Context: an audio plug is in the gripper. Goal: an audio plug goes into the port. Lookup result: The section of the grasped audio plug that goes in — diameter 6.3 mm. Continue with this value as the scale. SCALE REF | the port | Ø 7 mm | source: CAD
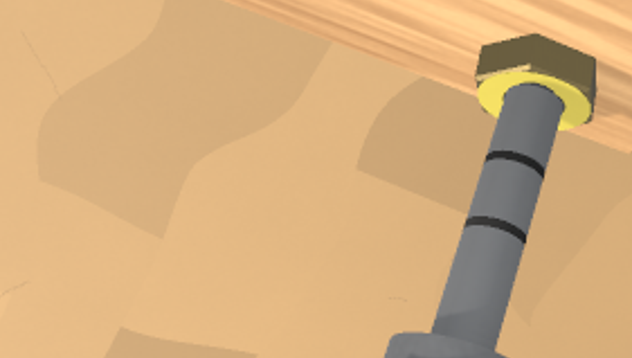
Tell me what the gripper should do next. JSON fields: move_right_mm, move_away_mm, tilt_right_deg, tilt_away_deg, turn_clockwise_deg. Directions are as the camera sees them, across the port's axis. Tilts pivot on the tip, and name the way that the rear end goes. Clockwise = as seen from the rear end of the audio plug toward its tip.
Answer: {"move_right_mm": -0.1, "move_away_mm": 2.7, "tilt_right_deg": 5, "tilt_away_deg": 0, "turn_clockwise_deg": 0}
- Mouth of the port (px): [534, 102]
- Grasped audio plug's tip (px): [536, 93]
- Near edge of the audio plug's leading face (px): [538, 83]
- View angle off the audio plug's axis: 60°
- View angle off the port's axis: 61°
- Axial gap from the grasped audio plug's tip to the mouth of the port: 0.4 mm
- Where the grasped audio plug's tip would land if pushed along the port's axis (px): [537, 90]
